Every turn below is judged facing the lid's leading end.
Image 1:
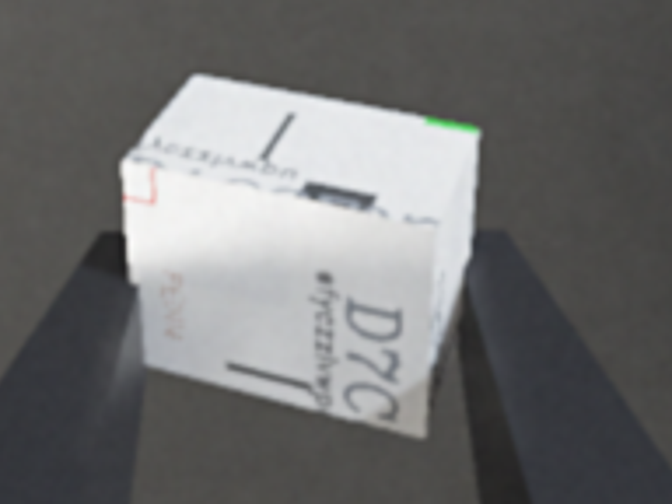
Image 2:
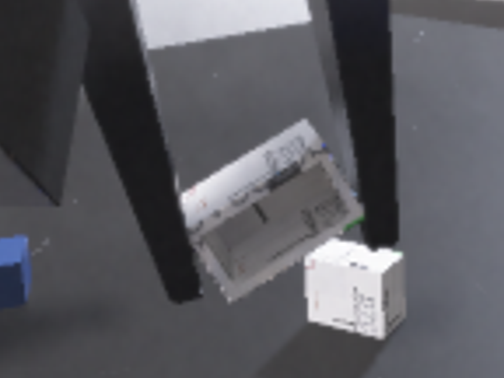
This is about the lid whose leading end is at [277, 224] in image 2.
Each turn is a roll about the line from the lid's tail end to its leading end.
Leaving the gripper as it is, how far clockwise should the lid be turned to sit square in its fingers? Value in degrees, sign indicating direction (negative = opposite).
19
